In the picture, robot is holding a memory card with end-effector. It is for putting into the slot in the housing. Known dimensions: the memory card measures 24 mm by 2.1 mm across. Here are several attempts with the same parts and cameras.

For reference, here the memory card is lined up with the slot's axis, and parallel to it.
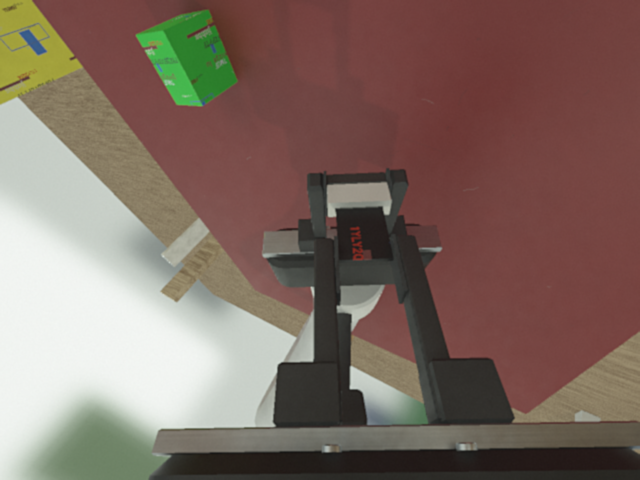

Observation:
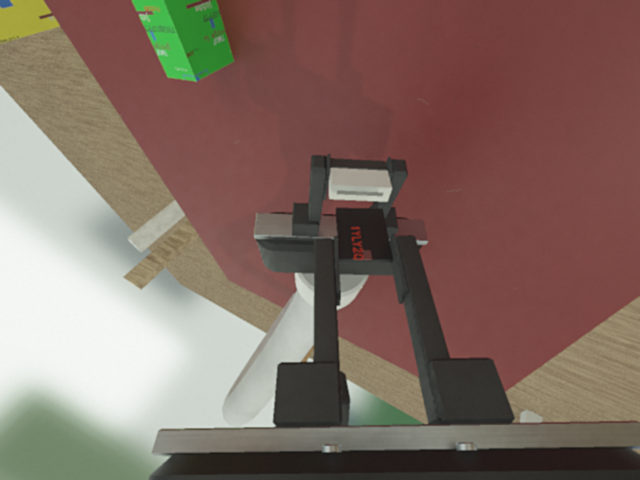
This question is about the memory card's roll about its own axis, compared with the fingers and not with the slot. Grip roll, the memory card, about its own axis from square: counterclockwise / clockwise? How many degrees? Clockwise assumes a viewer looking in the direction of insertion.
5.1° clockwise

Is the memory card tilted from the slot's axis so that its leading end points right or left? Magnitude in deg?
0.2° left

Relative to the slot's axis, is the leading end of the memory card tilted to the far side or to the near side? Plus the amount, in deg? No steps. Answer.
0.6° to the far side

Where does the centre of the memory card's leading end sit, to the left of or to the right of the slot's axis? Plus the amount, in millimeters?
1.7 mm left

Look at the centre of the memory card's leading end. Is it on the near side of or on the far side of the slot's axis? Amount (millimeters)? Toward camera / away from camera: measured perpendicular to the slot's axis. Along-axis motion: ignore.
1.6 mm to the far side

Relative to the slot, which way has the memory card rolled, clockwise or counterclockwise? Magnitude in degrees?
1.6° counterclockwise
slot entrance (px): (360, 193)
